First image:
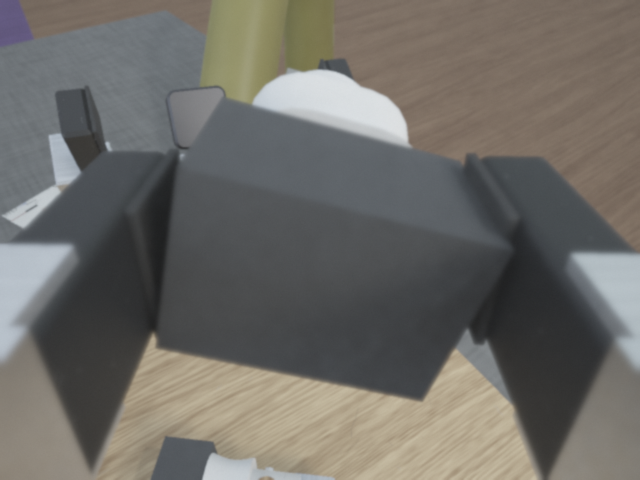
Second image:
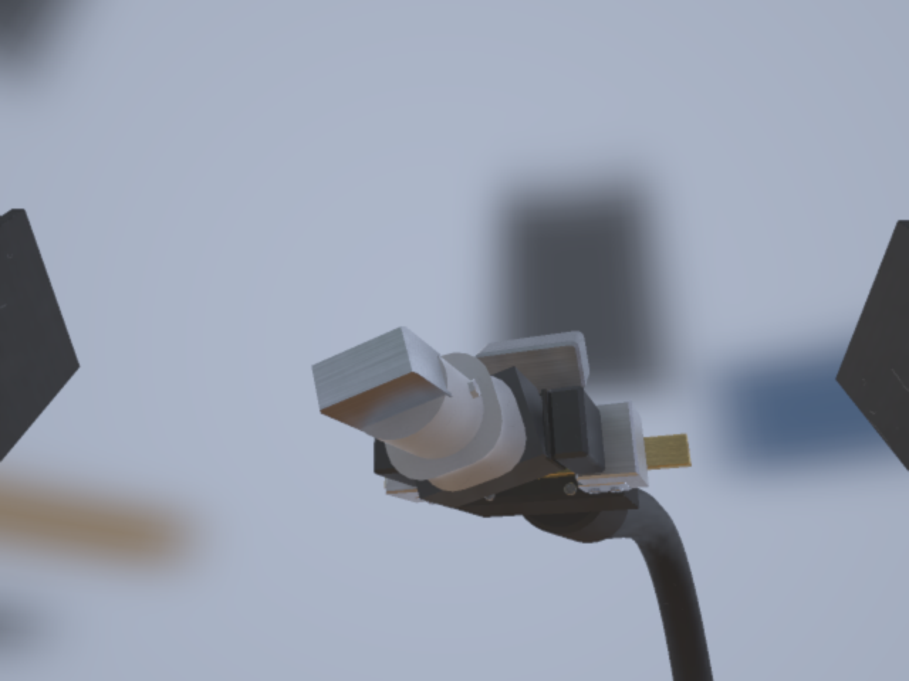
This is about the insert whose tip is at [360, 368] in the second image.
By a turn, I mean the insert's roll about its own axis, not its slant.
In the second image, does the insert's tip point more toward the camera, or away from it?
Toward
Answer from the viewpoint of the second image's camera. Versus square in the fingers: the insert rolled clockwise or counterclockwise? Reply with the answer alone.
Counterclockwise
